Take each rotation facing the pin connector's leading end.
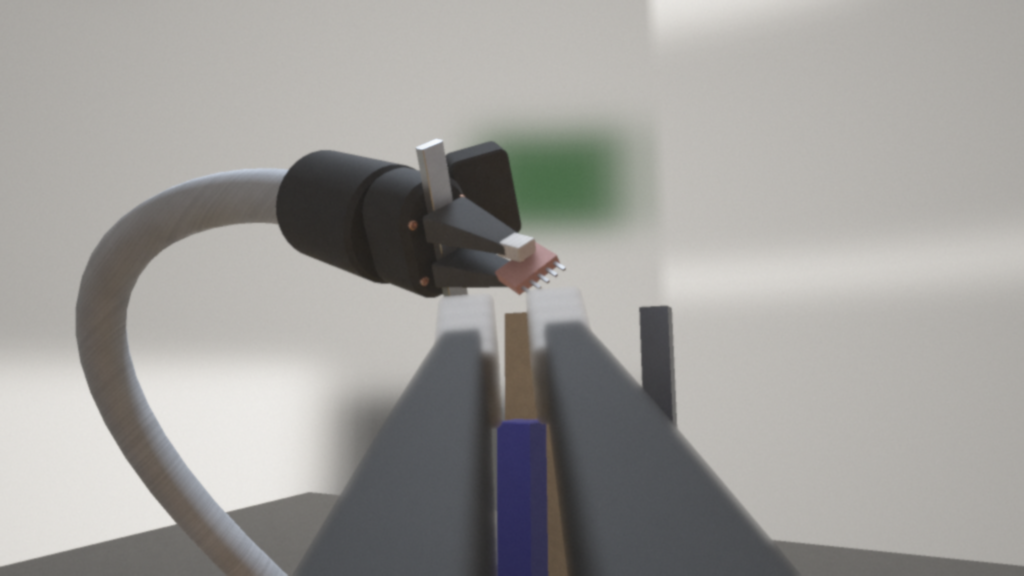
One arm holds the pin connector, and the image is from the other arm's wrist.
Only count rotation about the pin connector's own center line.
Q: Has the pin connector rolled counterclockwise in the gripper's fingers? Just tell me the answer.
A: yes

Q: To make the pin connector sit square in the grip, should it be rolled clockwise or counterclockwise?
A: clockwise
